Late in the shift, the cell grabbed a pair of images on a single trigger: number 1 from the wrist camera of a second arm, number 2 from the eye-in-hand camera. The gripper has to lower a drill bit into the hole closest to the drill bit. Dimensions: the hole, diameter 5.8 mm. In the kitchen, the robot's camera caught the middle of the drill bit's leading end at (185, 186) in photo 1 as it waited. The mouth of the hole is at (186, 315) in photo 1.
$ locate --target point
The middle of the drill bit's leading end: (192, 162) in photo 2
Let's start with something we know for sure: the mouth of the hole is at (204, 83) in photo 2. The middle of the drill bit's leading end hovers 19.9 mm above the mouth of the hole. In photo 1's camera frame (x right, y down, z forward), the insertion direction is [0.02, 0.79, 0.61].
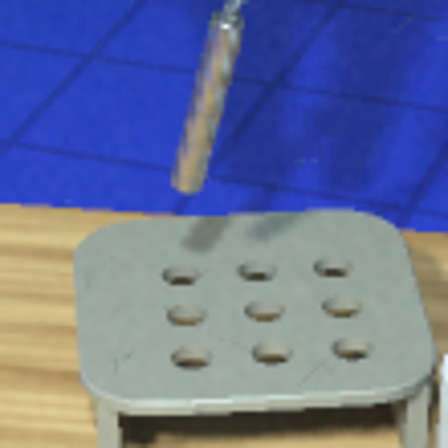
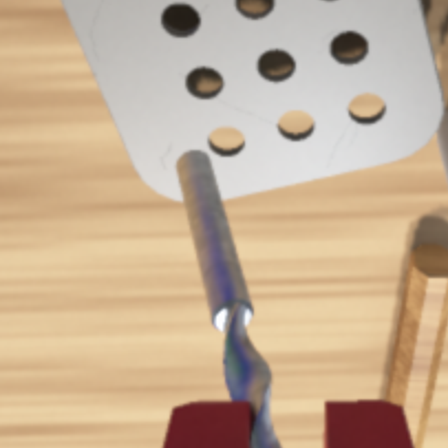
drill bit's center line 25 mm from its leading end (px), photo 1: (227, 25)
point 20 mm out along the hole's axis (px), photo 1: (183, 189)
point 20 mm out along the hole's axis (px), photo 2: (192, 169)
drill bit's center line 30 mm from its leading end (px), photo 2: (241, 348)
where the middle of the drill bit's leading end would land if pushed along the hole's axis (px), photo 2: (204, 77)
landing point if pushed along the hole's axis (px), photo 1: (188, 311)

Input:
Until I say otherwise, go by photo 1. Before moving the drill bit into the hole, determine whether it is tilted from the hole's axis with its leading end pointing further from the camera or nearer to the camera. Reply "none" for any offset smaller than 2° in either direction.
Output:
further

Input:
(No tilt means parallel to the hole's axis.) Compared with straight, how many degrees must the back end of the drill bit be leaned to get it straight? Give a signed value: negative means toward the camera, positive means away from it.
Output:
+3°

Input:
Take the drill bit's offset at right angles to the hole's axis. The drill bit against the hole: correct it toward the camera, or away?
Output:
toward the camera

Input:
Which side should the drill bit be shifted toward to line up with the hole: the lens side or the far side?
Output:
the lens side

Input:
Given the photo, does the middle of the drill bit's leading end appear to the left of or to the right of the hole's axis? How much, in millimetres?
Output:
0 mm

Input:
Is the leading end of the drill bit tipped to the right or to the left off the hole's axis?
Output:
left

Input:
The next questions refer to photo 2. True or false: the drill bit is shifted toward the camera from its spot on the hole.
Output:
True

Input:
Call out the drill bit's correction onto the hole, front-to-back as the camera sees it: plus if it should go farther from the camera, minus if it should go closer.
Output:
+1 mm
